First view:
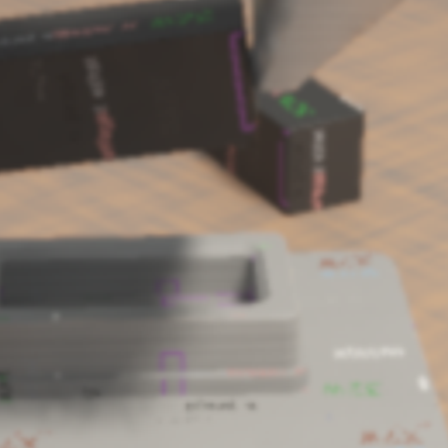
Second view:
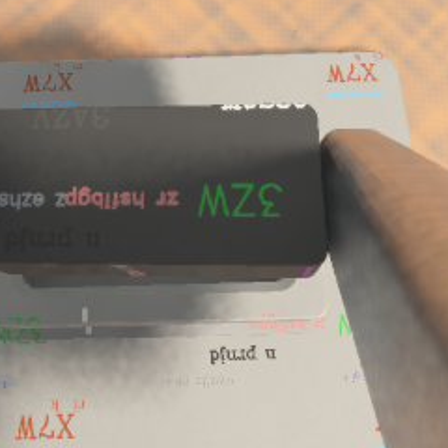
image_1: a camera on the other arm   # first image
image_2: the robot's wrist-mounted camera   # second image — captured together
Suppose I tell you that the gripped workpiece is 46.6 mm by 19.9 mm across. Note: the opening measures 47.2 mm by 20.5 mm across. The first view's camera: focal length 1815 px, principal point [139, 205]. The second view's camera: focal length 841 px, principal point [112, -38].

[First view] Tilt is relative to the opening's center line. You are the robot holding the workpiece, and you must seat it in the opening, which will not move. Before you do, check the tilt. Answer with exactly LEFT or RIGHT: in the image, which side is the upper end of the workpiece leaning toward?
LEFT

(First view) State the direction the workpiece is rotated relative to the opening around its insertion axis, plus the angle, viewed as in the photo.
clockwise, 2.7°

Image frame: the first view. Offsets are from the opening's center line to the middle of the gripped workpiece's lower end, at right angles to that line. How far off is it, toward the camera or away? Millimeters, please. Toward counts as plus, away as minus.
+1 mm

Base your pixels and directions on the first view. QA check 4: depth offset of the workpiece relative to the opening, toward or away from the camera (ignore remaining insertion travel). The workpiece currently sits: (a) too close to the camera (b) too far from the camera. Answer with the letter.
a

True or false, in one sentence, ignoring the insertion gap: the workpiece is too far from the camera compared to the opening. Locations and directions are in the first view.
False, it is not too far from the camera.
